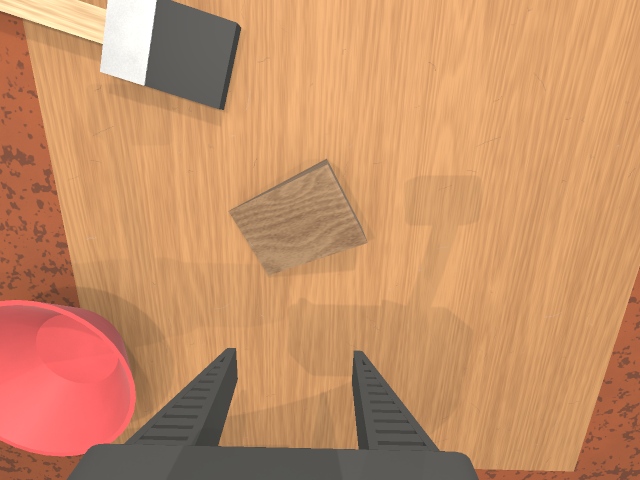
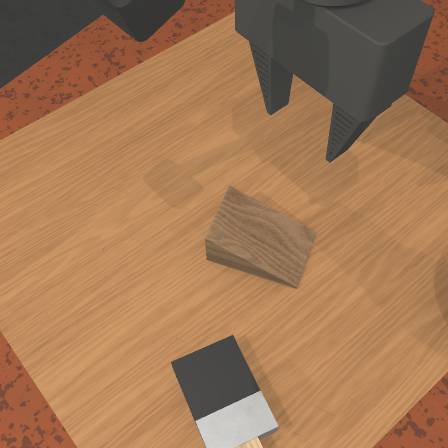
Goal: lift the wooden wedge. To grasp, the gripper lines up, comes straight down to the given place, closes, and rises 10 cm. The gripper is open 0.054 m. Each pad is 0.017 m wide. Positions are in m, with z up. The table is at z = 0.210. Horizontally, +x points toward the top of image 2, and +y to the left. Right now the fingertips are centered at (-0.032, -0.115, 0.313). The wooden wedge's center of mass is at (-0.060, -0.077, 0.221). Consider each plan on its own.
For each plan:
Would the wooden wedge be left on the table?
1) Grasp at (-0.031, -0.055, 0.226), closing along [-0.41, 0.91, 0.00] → Yes
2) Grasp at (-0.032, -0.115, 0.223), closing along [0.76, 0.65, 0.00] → Yes
